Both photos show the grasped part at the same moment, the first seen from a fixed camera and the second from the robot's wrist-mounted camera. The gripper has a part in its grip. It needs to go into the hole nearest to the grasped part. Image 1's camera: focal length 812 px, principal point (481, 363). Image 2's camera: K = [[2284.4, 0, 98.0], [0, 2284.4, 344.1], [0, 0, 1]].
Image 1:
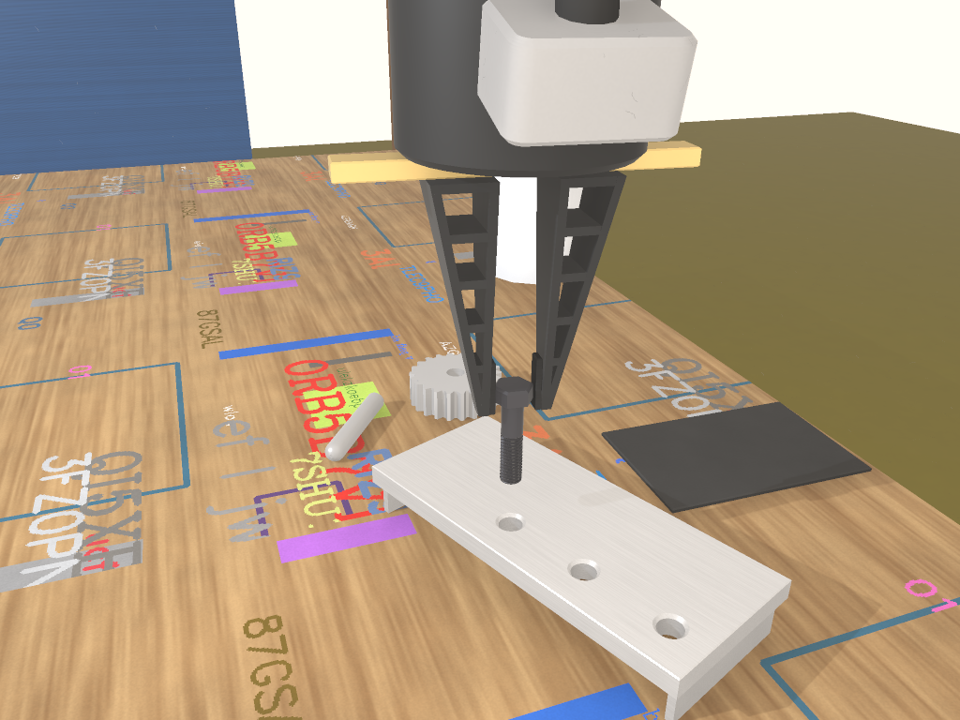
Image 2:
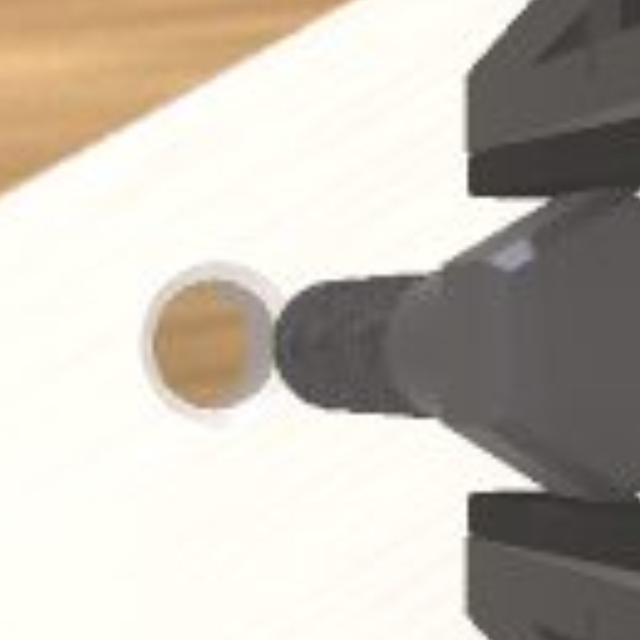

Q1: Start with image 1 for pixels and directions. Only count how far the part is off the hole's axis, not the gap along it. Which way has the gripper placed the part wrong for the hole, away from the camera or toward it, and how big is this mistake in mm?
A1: Away from the camera, 2 mm.

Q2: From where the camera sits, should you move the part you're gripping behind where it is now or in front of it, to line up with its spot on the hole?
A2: In front

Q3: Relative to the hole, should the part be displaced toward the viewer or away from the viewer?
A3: Toward the viewer
